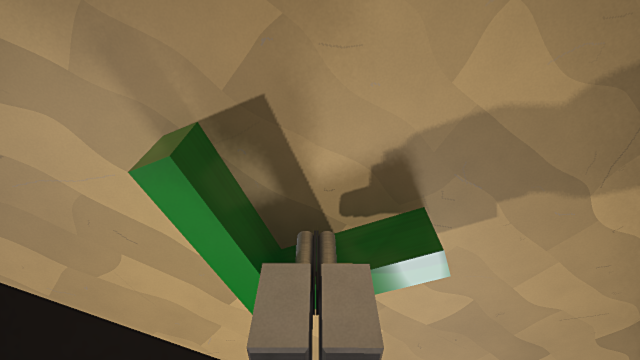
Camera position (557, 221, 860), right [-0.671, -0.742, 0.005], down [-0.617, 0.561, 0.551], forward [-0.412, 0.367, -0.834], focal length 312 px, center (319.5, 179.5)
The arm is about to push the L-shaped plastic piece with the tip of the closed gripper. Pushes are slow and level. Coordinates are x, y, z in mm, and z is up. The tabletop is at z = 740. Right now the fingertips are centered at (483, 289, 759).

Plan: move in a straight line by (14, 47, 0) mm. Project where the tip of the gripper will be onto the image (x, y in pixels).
(225, 274)

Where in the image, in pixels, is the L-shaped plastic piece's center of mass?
(290, 245)

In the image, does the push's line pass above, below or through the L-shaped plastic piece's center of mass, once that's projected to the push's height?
Through it

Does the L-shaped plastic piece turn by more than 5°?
No

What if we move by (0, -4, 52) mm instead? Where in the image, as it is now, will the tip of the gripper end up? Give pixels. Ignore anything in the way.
(326, 356)

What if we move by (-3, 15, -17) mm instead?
(299, 236)

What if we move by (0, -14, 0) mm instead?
(339, 227)
